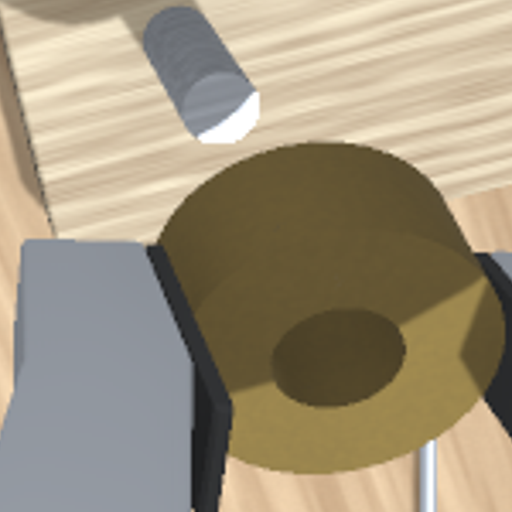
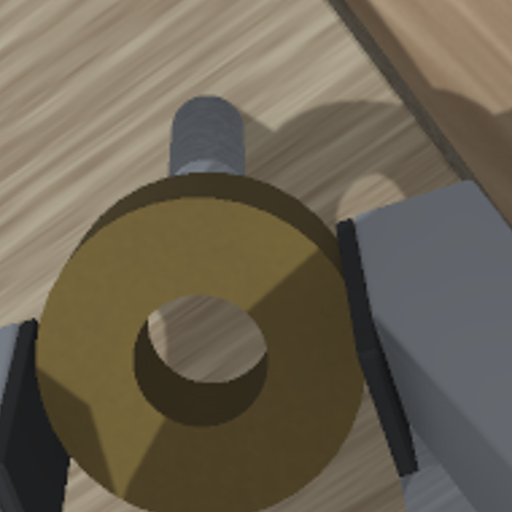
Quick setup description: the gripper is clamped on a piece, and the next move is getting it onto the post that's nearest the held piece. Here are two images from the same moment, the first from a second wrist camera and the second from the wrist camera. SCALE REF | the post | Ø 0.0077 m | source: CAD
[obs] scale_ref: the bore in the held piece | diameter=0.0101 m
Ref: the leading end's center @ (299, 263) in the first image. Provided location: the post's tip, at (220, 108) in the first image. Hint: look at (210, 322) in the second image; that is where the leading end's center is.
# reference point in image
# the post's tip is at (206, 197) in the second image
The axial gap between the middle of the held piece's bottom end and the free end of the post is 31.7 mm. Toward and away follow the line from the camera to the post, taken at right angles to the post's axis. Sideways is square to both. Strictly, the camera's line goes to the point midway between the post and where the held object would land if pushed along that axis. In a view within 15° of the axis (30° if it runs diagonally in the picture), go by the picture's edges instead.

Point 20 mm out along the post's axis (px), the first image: (273, 193)
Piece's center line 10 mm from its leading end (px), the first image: (331, 343)
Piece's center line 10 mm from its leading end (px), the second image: (201, 354)
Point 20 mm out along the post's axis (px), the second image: (205, 278)
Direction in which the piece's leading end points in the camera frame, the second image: [0.06, -0.12, 0.99]
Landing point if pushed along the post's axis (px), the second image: (211, 186)
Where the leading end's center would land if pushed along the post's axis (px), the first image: (211, 117)
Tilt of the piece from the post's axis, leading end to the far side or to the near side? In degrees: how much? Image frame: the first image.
9° to the near side
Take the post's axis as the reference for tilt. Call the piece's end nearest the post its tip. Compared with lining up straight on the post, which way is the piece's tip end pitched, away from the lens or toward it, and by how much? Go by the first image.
Toward the lens, 9°
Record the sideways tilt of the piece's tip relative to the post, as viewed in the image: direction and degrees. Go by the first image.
Right, 6°
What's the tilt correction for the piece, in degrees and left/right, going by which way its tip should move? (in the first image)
6° left
